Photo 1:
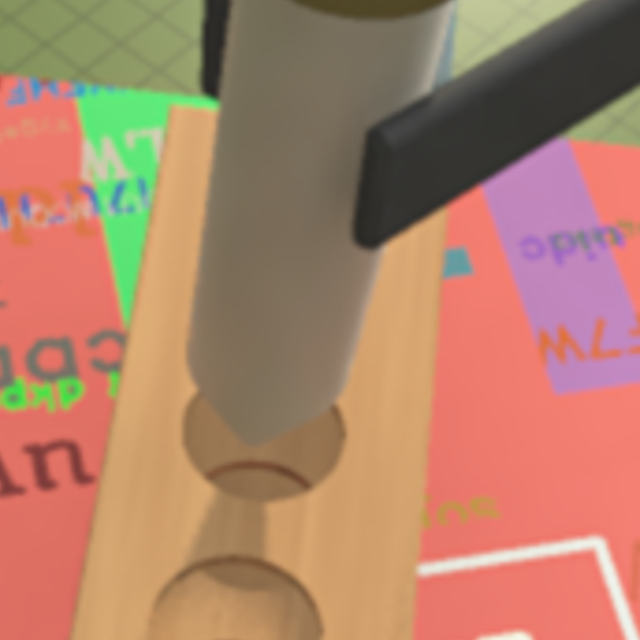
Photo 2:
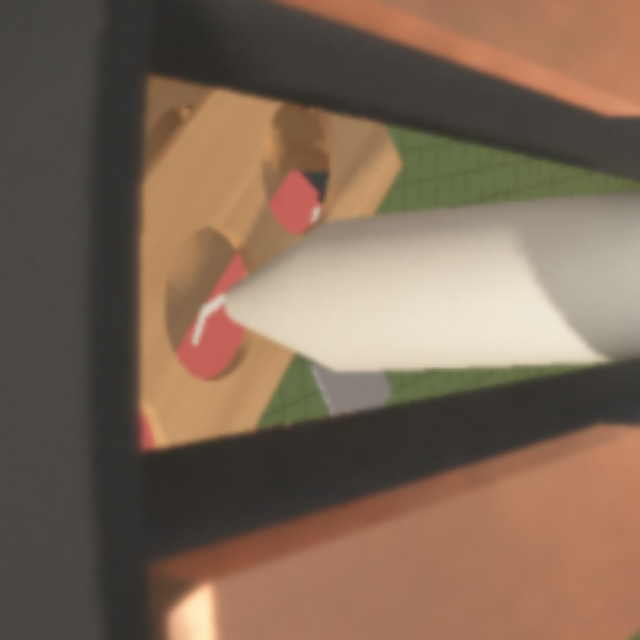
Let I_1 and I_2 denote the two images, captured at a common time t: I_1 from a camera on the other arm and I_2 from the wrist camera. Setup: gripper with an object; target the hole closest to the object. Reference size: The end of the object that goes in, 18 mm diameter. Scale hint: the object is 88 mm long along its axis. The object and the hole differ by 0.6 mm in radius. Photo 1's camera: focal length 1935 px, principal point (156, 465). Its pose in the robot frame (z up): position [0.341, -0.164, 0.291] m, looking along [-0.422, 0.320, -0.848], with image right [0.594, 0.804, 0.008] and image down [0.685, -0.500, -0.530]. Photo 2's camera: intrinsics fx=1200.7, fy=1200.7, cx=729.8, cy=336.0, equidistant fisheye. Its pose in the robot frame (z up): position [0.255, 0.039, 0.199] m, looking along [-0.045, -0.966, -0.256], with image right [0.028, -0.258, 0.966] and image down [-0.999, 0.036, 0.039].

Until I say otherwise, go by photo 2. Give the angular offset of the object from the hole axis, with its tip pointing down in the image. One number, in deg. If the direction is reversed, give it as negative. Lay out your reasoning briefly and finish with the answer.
Tip at (235, 303)
50 mm back along its center line: (606, 277)
If it were straight, that would be at (607, 315)
The difference has a component of 38.0 px up in the image
At about 9.37 px/mm, that's 38.0 / 9.37 = 4.1 mm
Its back end leans asin(4.1 / 50) = 5° that way, so its tip points down in the image
Answer: 5
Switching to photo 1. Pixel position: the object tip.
(253, 429)
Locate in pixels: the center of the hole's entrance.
(263, 431)
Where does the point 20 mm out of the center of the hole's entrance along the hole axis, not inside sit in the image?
(273, 330)
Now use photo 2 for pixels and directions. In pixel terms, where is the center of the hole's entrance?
(214, 303)
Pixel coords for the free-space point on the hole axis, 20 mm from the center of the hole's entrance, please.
(345, 308)
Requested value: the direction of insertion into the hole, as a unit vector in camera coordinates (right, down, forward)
[-0.97, -0.04, 0.26]
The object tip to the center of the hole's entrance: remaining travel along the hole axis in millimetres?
2.2 mm
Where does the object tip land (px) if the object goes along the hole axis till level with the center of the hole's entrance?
(222, 302)
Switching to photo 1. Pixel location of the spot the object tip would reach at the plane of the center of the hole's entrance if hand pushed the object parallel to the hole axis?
(252, 439)
